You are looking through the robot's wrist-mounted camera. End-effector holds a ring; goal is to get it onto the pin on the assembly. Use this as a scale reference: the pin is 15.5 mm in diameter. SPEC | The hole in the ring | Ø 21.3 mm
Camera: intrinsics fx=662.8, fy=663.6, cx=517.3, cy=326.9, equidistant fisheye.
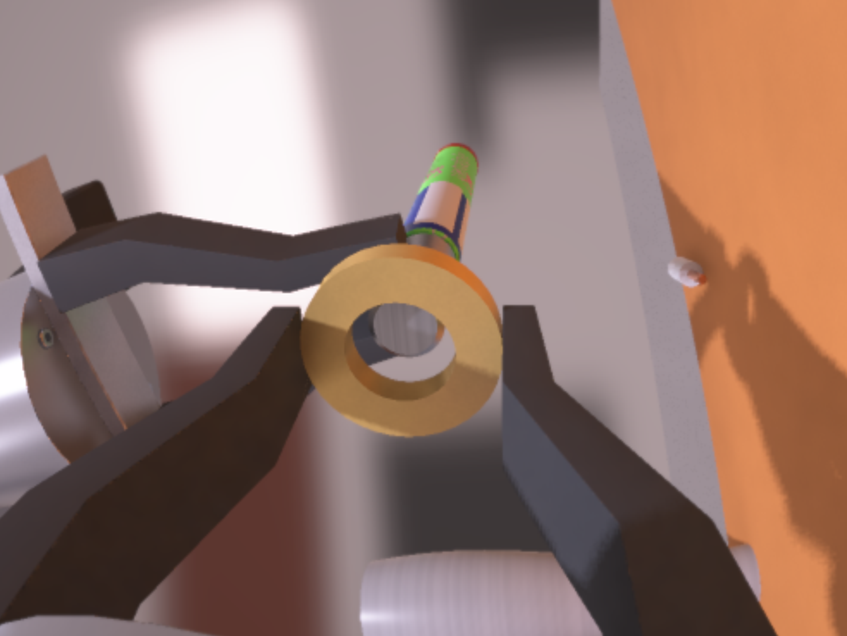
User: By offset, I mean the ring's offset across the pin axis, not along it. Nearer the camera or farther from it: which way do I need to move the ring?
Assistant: Nearer the camera.
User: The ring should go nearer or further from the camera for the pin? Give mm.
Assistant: Nearer, 2 mm.
